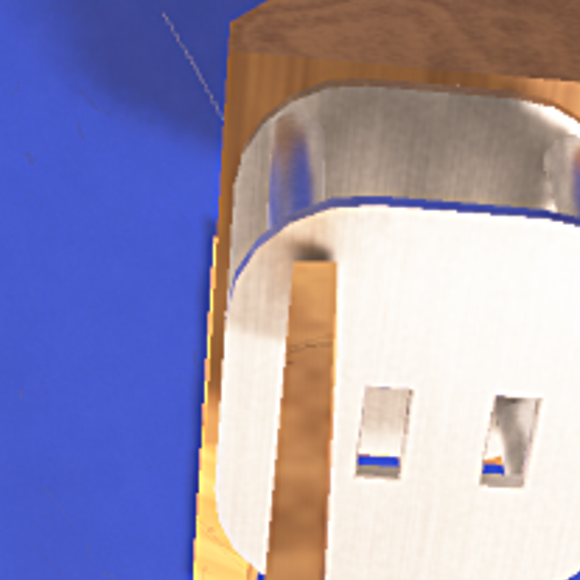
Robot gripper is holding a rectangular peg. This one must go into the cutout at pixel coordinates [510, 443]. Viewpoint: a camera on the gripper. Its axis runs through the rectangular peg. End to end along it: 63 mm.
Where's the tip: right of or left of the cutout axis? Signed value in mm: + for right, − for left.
-16
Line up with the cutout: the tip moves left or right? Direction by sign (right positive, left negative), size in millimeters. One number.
16
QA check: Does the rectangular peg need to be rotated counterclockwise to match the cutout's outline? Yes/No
No
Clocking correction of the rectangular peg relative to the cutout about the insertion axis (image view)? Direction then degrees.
CW 4.9 deg
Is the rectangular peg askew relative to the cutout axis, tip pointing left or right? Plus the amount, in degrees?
Right, 3.1°
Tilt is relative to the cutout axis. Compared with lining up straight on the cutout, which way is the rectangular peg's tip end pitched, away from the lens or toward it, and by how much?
Toward the lens, 3.1°
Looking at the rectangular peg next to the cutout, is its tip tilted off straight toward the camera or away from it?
Its tip is tilted off toward the camera.
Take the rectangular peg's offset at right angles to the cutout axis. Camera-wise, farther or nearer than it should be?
Nearer
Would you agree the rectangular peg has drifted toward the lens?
Yes
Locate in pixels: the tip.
(315, 309)
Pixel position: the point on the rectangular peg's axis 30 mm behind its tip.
(299, 546)
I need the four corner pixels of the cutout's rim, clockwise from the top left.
(496, 397), (540, 400), (523, 487), (480, 484)
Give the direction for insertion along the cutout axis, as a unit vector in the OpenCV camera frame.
[-0.03, -0.61, 0.79]
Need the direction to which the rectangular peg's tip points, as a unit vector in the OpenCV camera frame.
[0.02, -0.66, 0.75]
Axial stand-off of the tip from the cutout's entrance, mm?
1 mm
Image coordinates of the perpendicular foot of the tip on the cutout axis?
(511, 452)
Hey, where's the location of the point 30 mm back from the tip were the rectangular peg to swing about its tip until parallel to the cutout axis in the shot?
(319, 526)
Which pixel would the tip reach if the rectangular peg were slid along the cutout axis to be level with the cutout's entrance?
(315, 300)
